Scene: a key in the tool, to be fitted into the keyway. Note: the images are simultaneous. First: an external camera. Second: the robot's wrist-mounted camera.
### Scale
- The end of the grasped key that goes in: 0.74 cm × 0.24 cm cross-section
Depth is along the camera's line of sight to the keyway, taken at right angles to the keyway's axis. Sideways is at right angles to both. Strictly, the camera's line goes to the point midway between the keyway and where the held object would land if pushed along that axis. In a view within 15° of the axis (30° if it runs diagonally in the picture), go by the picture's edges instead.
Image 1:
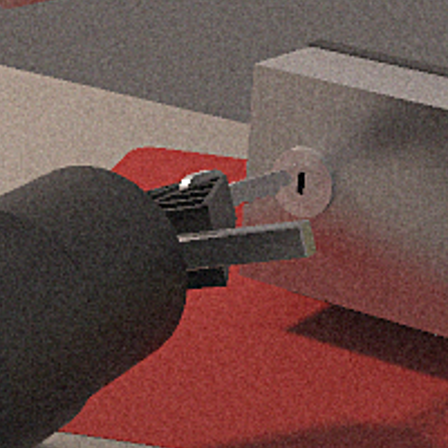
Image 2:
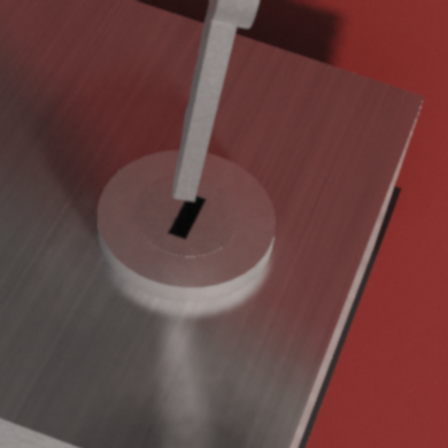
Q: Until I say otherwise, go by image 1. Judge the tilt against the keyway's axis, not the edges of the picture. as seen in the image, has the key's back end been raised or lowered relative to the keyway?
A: it's been raised.
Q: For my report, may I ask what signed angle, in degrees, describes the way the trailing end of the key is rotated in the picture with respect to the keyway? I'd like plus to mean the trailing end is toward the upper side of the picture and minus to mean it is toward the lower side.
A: +4°
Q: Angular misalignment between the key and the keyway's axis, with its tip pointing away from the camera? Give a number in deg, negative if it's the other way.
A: -5
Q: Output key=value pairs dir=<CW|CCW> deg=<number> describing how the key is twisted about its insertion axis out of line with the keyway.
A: dir=CCW deg=19
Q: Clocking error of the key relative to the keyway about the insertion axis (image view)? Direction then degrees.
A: CCW 19 deg
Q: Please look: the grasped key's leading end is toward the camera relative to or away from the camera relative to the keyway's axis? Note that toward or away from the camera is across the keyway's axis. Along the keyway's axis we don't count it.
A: Toward
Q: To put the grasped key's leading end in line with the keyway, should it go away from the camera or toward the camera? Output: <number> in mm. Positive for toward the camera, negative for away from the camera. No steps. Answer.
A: -2
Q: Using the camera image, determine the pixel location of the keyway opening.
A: (301, 183)
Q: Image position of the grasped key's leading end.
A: (288, 179)
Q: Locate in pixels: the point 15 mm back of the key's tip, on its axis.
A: (259, 187)
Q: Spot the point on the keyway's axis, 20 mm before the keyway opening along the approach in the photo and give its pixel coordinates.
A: (268, 197)
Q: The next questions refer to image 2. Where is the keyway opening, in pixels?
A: (187, 216)
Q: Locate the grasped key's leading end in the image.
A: (182, 191)
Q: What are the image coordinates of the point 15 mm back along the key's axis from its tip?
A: (202, 101)
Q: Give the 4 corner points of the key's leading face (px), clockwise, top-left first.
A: (173, 182), (192, 185), (191, 200), (172, 197)
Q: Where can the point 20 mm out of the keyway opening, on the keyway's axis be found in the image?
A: (196, 95)
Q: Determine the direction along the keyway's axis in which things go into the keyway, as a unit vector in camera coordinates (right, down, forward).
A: [-0.10, 0.47, 0.88]
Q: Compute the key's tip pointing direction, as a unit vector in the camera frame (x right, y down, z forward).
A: [-0.20, 0.42, 0.89]
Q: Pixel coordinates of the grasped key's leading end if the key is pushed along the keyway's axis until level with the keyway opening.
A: (179, 233)
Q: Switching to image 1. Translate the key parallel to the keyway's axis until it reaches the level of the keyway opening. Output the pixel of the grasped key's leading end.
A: (301, 174)
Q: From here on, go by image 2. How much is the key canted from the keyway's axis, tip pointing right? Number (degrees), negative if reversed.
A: -6
